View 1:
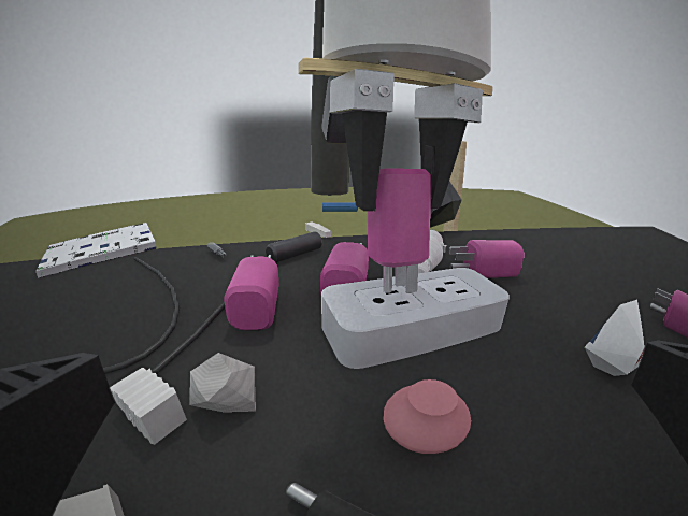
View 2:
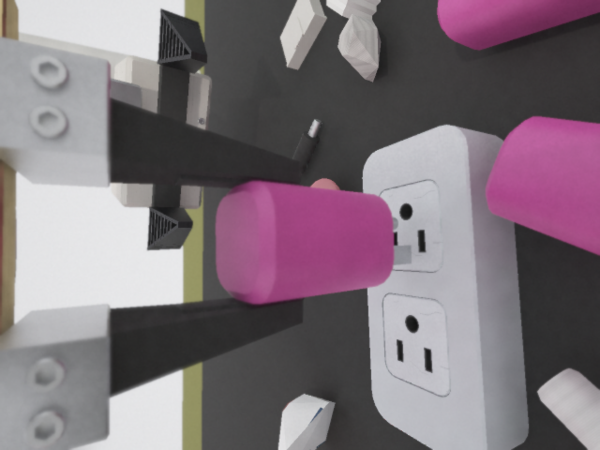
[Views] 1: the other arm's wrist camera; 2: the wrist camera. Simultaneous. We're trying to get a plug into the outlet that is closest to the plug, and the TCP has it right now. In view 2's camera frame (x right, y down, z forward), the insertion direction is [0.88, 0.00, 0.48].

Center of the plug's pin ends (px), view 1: (397, 290)
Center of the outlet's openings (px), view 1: (388, 298)
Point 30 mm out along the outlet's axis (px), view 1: (393, 246)
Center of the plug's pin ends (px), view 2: (394, 239)
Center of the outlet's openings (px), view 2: (406, 227)
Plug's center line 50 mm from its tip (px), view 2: (281, 241)
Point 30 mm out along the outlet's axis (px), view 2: (340, 227)
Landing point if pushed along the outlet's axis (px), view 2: (404, 239)
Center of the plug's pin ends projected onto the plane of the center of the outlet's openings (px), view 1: (396, 298)
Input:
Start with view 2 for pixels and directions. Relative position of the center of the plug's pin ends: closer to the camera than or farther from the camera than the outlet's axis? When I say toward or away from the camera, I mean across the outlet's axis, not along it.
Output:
Farther
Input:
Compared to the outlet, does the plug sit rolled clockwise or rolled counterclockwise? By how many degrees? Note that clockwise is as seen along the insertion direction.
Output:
Clockwise, 1°
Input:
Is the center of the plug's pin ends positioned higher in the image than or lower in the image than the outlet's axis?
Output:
Lower
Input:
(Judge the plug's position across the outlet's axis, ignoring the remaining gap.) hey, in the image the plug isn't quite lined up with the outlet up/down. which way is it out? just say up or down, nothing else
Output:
down
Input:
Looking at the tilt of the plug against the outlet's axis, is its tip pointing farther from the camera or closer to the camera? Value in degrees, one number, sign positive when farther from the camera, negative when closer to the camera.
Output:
9
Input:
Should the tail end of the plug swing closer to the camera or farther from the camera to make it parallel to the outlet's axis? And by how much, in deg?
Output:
Farther, 9°
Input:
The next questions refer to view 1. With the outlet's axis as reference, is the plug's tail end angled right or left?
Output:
Left
